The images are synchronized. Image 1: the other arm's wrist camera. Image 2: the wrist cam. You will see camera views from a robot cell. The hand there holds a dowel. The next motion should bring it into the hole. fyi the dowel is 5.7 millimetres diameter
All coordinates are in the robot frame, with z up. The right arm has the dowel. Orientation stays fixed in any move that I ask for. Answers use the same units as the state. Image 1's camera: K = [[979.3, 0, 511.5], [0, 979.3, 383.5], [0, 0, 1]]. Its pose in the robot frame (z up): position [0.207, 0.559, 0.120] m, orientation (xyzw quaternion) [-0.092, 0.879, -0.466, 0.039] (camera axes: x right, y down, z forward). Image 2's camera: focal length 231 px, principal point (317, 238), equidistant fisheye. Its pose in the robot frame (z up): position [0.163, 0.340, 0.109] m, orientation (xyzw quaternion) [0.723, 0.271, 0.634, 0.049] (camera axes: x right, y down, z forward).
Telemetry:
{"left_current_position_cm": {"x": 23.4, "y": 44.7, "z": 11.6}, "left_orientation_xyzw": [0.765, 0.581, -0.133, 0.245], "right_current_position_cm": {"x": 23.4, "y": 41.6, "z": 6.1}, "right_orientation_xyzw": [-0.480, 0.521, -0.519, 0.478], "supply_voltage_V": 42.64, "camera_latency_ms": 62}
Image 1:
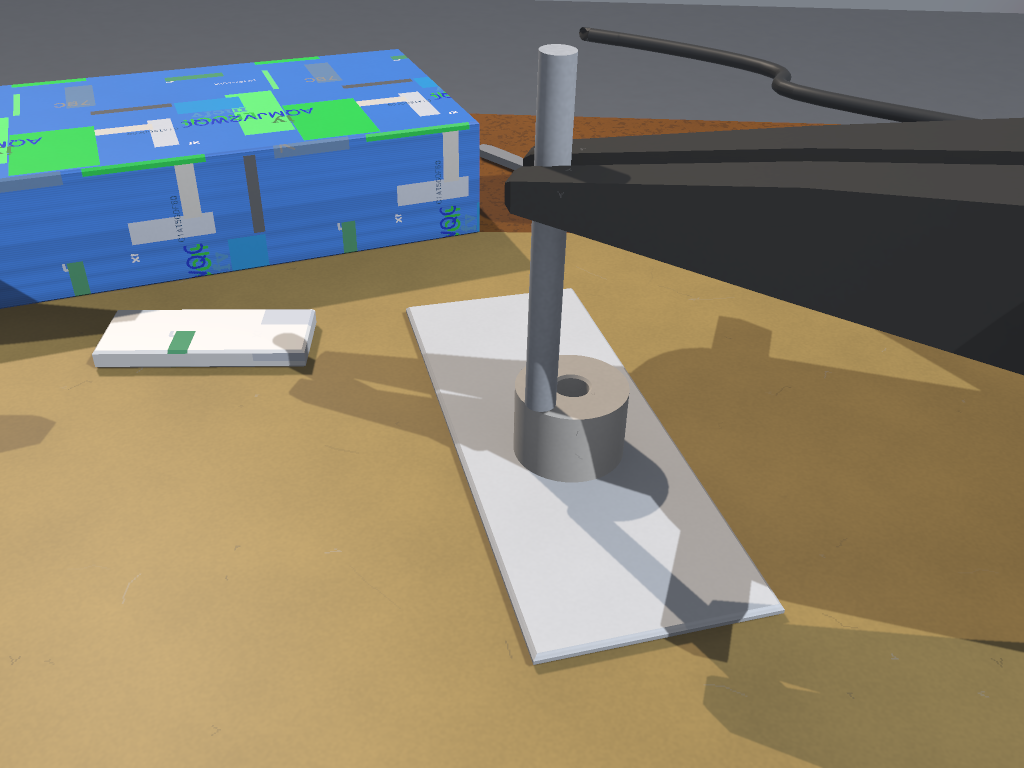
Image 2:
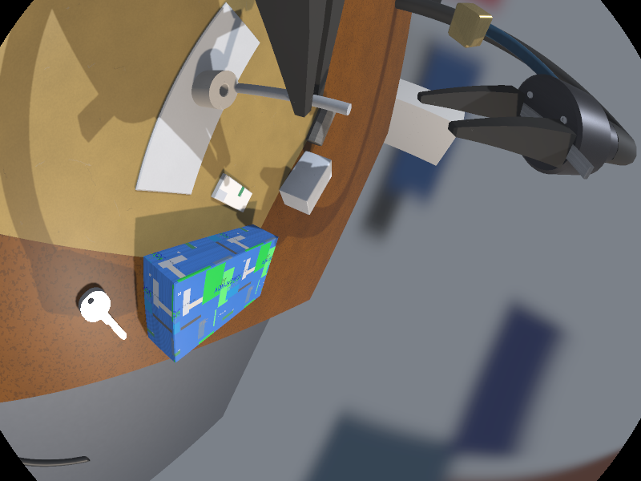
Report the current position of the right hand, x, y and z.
{"x": 23.4, "y": 41.6, "z": 6.1}

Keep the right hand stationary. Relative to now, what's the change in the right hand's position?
{"x": 0.0, "y": 0.0, "z": 0.0}
